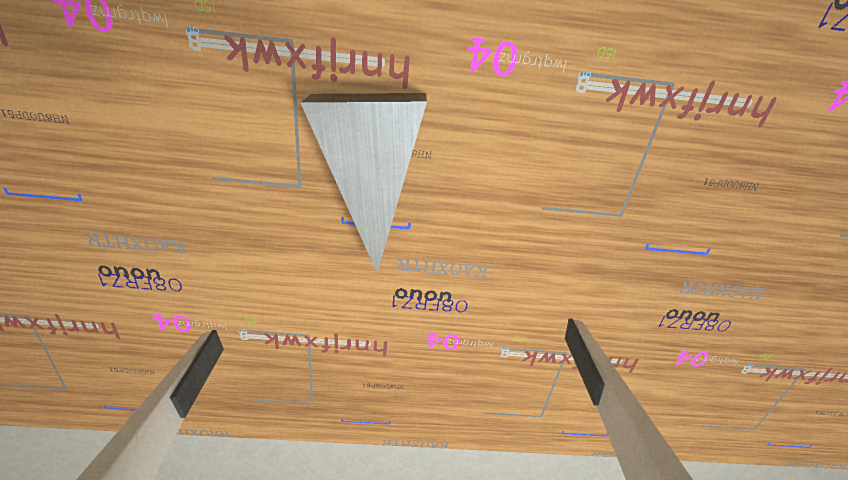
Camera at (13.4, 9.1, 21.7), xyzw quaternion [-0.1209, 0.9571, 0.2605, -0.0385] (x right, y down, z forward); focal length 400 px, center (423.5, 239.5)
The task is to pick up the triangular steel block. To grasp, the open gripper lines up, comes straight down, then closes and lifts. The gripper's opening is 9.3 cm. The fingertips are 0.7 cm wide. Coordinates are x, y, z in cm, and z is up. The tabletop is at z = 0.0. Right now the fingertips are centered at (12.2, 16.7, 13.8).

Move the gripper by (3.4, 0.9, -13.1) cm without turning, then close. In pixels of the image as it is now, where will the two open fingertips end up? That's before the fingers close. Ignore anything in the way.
(257, 167) and (426, 162)

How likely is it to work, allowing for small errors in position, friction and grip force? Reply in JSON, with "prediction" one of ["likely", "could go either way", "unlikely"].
{"prediction": "likely"}

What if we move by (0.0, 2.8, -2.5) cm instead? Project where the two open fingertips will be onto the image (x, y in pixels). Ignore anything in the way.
(250, 343) and (509, 335)

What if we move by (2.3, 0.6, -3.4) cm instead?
(193, 268) and (464, 259)

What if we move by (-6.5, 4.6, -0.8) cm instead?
(415, 445) and (670, 437)

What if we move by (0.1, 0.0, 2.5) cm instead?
(165, 422) and (598, 409)
